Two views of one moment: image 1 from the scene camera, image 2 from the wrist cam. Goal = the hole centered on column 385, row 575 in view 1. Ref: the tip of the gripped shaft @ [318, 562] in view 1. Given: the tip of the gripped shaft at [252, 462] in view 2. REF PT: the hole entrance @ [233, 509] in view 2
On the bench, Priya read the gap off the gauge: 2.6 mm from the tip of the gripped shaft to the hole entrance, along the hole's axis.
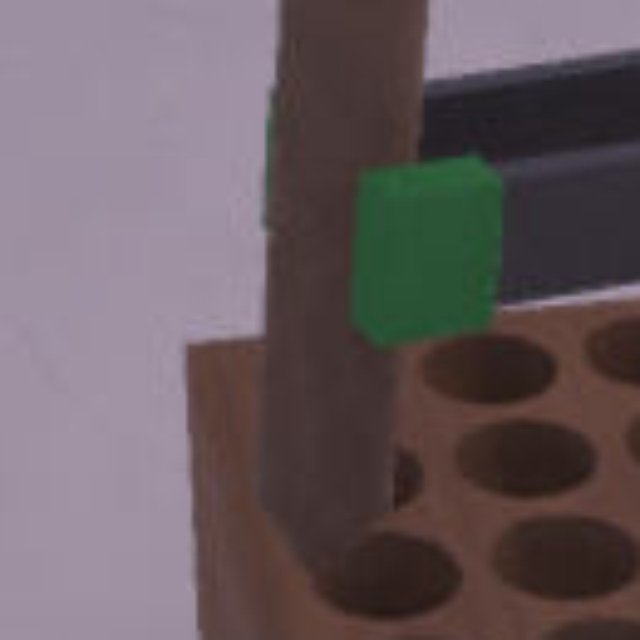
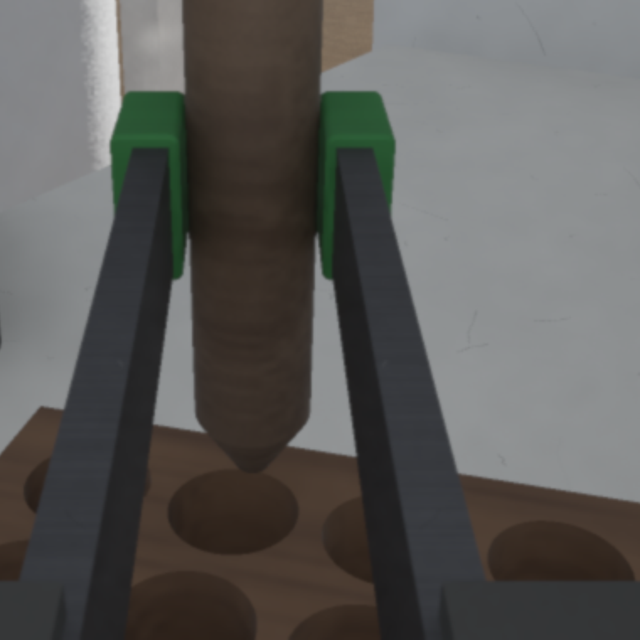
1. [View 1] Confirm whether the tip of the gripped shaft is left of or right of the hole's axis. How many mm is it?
8.6 mm left
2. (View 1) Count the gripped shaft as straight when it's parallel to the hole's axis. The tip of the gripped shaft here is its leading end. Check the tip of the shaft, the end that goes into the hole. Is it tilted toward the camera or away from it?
Toward the camera
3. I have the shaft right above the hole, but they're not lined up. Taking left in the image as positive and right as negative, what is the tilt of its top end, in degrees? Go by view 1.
-4°
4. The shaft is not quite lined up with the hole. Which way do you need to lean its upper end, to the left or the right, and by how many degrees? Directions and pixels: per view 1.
To the left, 4°
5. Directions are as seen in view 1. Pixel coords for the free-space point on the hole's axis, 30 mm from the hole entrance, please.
[382, 379]
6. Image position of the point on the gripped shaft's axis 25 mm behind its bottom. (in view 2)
[252, 329]
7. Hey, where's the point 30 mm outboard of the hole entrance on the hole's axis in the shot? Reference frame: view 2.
[230, 334]
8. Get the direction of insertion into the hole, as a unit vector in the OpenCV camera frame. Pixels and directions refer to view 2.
[0.00, 0.93, 0.36]
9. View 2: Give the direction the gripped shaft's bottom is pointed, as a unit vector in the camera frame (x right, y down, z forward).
[0.00, 0.90, 0.44]
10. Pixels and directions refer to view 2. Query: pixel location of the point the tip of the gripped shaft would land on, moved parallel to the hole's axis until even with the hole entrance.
[252, 475]
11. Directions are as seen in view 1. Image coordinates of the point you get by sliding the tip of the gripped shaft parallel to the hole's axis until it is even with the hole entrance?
[319, 579]
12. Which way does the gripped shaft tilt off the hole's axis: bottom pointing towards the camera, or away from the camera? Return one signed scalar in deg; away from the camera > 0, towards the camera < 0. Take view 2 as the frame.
5
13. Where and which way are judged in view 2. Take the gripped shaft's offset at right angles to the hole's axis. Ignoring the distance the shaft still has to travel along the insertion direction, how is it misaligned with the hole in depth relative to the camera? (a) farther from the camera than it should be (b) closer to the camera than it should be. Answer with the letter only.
a
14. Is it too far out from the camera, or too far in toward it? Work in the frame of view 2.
Too far out from the camera, 8.0 mm.
